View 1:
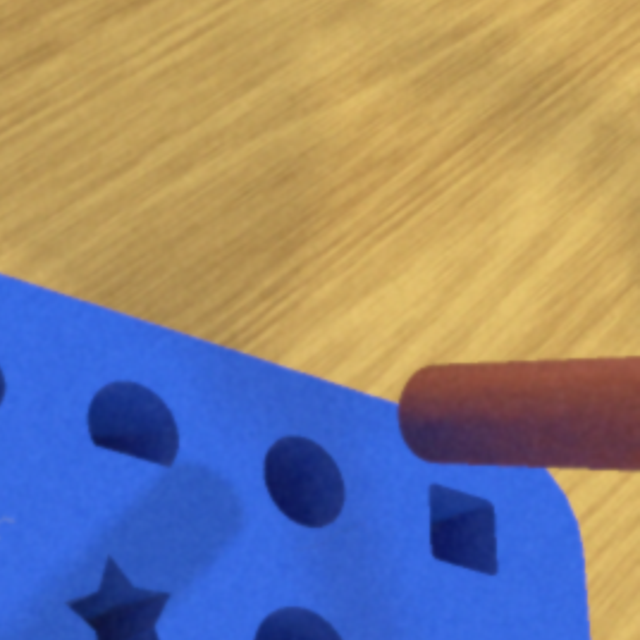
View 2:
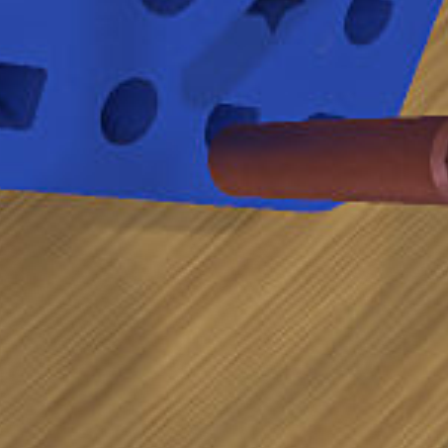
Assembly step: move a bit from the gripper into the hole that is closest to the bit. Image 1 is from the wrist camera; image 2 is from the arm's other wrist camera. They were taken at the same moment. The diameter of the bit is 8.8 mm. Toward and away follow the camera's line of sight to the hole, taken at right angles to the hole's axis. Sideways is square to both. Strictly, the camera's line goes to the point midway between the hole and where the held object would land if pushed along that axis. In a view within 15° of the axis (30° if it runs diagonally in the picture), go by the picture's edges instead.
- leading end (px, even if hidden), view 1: (429, 414)
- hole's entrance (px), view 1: (304, 481)
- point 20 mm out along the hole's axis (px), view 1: (443, 408)
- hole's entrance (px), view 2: (129, 111)
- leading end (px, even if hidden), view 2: (231, 160)
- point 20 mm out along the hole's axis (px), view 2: (236, 165)
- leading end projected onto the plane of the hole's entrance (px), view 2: (132, 111)
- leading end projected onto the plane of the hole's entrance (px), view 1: (301, 481)
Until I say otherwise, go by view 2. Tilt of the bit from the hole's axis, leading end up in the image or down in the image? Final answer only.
down
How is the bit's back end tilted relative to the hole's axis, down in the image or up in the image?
up
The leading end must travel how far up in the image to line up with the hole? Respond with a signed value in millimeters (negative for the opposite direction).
-0.2
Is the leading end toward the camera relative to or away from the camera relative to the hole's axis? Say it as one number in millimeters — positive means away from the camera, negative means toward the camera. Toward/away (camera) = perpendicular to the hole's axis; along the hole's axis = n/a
+0.4
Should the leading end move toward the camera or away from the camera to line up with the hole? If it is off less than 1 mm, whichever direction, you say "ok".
ok
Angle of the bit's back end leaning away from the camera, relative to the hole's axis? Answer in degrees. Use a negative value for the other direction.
-10.7
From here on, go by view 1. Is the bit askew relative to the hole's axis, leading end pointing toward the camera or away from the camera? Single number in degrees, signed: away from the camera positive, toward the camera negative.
+8.2
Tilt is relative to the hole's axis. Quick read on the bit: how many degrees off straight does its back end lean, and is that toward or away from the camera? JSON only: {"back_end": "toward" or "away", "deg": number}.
{"back_end": "toward", "deg": 8.2}
